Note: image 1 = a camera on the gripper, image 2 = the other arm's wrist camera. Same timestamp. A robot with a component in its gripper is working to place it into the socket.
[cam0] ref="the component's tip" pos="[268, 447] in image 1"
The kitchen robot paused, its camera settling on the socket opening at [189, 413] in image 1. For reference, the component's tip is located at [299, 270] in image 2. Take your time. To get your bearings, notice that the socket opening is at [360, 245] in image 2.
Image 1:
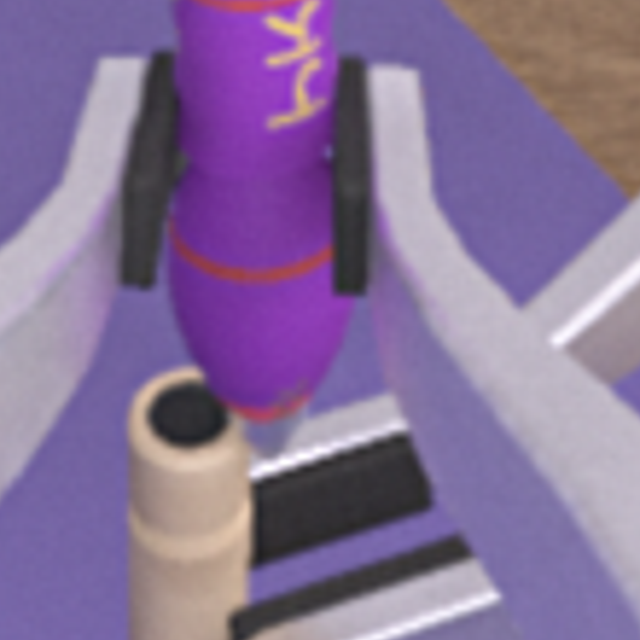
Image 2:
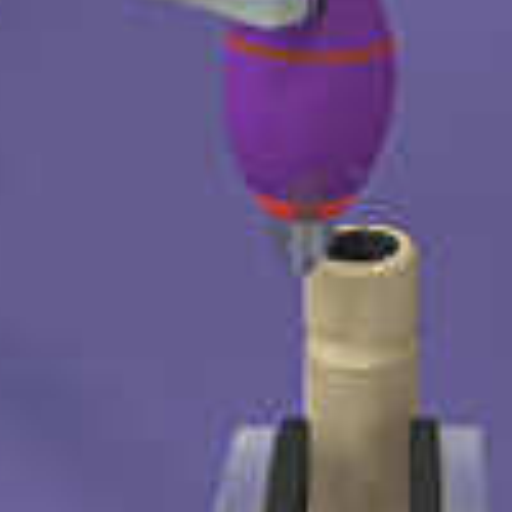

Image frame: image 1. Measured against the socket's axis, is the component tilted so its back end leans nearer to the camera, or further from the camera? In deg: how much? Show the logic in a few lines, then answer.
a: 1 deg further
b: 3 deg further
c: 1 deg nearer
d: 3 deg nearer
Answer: If it were straight, the component would be seen about 45° from end-on
It's seen about 48° from end-on
Its back end leans 48 - 45 = 3° further from the camera, so its tip points nearer to the camera
So: b

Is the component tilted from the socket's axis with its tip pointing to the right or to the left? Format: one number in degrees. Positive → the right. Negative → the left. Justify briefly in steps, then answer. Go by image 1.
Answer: Tip at [268, 447]
30 mm back along its center line: [254, 39]
If it were straight, that would be at [276, 50]
The difference has a component of 21.8 px to the left
At about 15.5 px/mm, that's 21.8 / 15.5 = 1.4 mm
Its back end leans asin(1.4 / 30) = 3° that way, so its tip points to the right
So: 3

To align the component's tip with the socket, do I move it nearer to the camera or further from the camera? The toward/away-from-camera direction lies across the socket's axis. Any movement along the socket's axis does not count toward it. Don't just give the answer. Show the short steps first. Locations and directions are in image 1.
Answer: Image 1: tip at [268, 447], socket at [189, 413]
Image 2: tip at [299, 270], socket at [360, 245]
Let g be the gap along the axis, d the offset away from image 1's camera, and s the offset to the right in image 1
s ≈ 5.4 mm
In image 1 it looks -2.1 mm out along the axis: 0.72 g + 0.69 d - 0.02 s = -2.1
In image 2 it looks -1.6 mm out along the axis: 0.91 g - 0.12 d - 0.4 s = -1.6
Solving: g = 0.2 mm, d = -3.1 mm
So: further
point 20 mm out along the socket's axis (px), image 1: [191, 158]
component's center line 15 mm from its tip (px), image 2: [308, 70]
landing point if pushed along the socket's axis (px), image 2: [299, 272]
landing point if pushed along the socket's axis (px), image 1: [268, 450]

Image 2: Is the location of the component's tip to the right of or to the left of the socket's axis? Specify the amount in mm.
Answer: left, 4.5 mm

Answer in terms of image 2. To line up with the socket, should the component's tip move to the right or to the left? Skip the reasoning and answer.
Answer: right

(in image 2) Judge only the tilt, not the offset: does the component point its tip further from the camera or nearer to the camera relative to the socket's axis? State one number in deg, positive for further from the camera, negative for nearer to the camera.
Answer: -2
